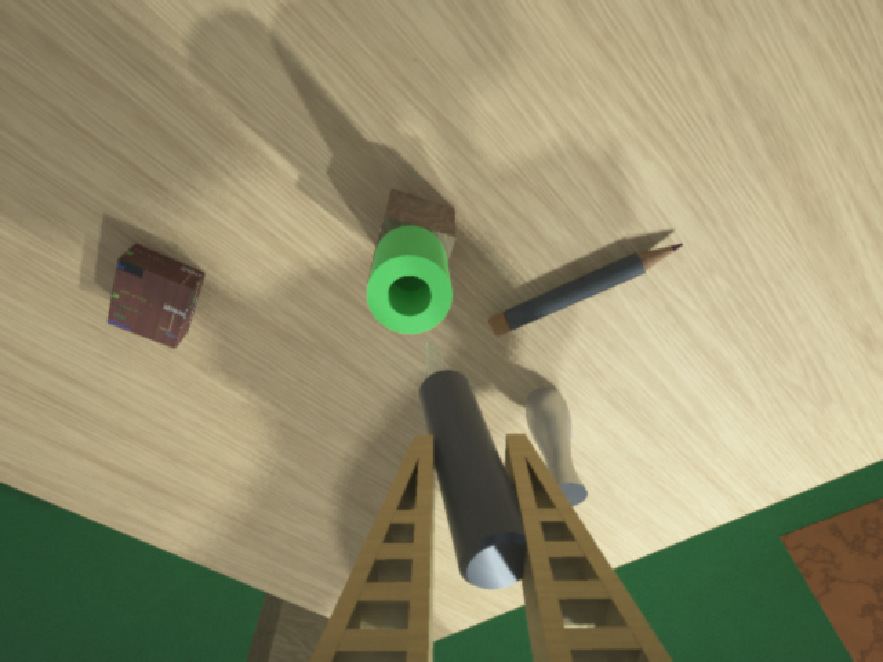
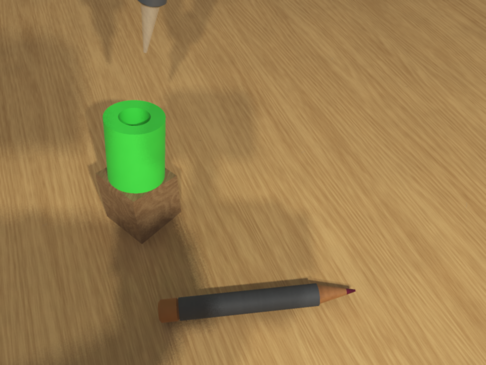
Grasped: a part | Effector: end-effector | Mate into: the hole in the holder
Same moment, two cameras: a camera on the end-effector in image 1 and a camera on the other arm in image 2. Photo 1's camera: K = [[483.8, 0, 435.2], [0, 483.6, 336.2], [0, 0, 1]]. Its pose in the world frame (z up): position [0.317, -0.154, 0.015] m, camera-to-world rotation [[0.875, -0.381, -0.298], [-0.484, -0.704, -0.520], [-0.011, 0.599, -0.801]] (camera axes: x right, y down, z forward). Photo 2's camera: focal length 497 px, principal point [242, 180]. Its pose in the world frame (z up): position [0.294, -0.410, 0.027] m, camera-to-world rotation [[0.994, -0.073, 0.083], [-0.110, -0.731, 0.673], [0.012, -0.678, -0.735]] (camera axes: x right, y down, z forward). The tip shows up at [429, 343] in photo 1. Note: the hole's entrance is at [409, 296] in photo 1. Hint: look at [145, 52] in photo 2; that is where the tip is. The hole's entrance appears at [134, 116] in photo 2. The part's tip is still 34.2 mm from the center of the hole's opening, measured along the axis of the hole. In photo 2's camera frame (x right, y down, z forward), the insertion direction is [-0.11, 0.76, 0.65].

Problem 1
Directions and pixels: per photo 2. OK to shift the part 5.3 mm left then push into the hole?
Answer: Not yet. Swing the part's rear end 6 degrees left and 4 degrees farther from the camera, pivoting on its tip. Then make that move, and slide it straight in.
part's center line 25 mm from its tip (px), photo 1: [445, 395]
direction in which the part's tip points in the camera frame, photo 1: [-0.16, -0.47, 0.87]
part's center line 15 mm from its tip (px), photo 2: [148, 19]
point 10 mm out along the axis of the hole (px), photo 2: [133, 98]
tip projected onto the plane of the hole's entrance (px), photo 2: [146, 119]
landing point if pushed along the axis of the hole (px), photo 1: [426, 294]

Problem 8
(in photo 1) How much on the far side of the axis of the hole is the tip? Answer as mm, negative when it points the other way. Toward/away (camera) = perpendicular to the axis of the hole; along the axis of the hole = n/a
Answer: -0.8

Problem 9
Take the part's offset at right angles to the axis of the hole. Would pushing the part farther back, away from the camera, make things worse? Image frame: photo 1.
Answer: No

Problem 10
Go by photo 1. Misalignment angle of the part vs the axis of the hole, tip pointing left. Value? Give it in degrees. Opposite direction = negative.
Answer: +7
